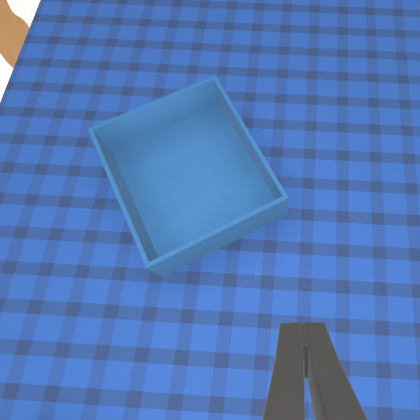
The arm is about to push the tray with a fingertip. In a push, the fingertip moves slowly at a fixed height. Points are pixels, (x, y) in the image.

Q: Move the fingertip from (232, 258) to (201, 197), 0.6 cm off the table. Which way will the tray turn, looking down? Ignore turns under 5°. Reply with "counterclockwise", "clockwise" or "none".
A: none

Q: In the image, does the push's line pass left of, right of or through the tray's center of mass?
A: Through it
